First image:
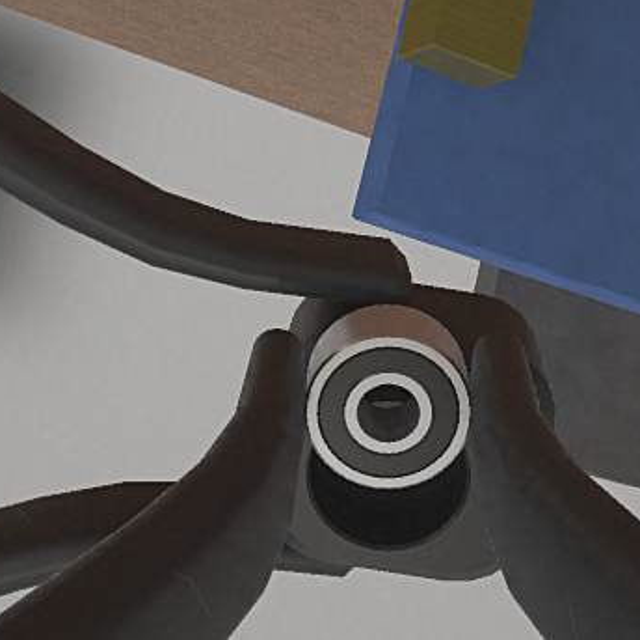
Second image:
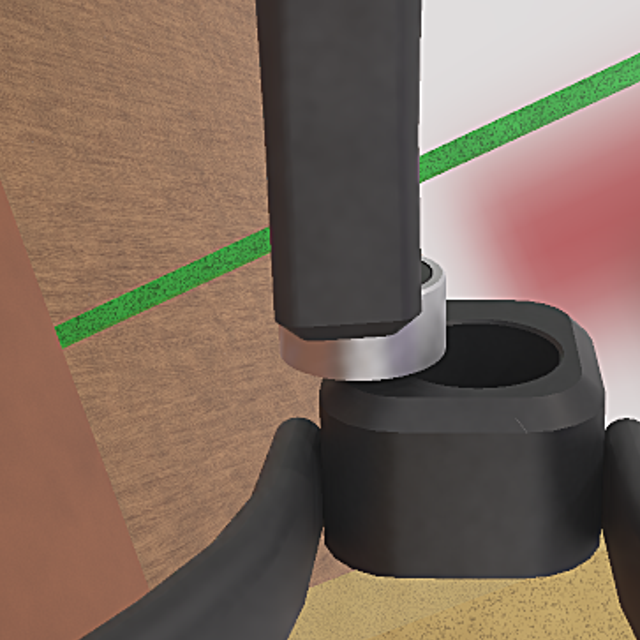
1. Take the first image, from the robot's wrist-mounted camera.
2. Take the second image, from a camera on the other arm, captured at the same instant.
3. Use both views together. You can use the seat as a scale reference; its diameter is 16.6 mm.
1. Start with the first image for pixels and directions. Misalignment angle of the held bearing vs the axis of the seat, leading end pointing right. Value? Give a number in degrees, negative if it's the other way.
-1
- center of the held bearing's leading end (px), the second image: [362, 347]
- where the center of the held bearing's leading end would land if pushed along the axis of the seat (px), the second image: [363, 359]
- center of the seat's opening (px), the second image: [477, 351]
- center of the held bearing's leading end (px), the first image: [386, 379]
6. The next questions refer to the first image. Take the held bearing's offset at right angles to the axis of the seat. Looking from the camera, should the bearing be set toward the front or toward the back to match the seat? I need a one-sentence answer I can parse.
It should be set toward the back.
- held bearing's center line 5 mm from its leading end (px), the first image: [387, 400]
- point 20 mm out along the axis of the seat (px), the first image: [387, 582]
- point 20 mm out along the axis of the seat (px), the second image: [477, 157]
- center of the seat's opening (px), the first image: [388, 476]
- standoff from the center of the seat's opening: 1 mm
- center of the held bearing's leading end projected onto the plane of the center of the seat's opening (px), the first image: [386, 374]
